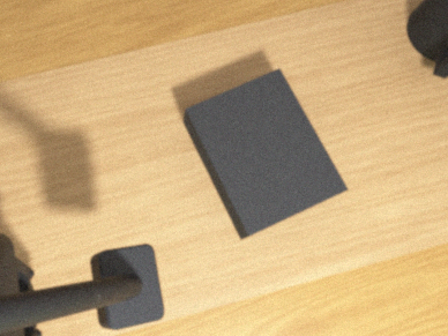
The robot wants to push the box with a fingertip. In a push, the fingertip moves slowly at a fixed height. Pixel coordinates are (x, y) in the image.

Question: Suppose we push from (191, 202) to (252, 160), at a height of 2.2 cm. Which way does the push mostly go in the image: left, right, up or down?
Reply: right

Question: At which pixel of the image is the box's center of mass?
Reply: (260, 153)

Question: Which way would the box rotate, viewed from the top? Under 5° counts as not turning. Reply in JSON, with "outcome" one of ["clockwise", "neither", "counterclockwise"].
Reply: {"outcome": "neither"}
